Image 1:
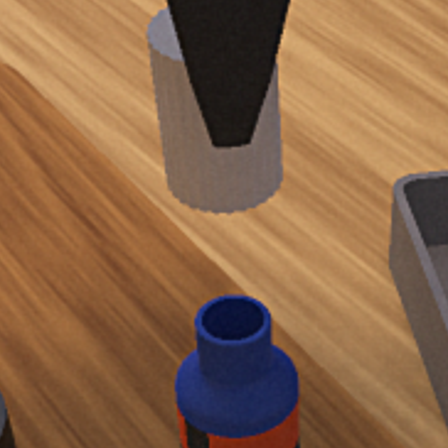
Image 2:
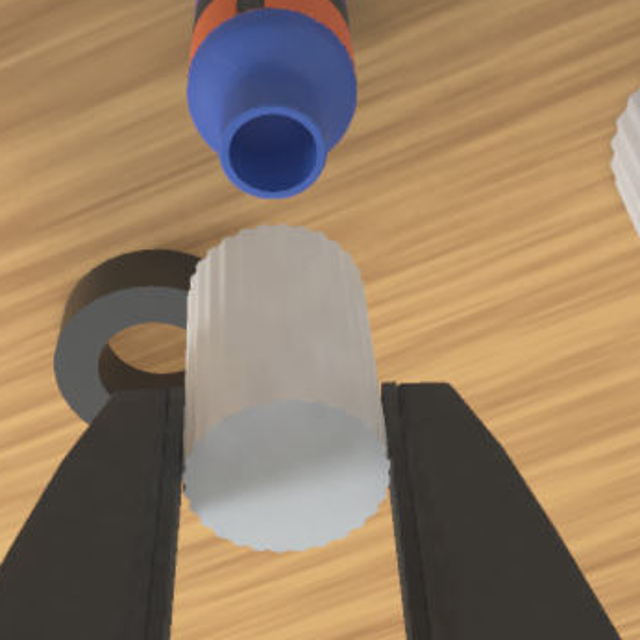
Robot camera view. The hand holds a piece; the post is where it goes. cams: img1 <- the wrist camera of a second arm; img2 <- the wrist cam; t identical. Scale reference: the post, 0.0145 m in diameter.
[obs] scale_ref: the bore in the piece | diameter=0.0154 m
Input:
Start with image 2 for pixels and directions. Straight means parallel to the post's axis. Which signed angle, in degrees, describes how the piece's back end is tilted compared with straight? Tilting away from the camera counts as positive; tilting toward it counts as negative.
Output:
+2°
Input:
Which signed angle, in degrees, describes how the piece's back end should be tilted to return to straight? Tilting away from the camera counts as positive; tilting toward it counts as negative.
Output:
-2°
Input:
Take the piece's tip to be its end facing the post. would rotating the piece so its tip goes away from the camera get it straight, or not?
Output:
yes
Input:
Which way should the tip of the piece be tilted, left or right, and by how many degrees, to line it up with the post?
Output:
Right, 2 degrees
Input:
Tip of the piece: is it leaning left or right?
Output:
Left.
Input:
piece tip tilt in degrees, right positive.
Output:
-2
